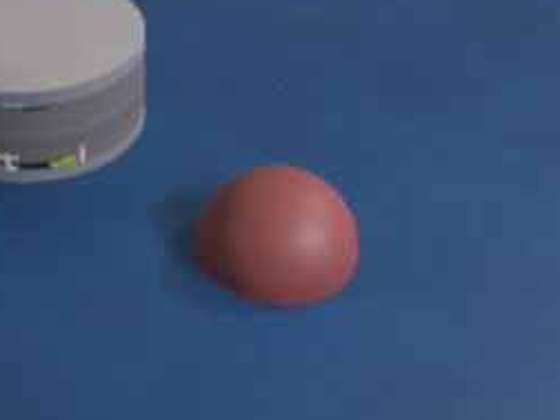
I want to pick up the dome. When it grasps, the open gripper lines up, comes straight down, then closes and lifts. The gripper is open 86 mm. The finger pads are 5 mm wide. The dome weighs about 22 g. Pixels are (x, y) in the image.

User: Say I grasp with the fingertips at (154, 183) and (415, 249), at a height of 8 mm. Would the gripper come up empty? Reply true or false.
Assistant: false
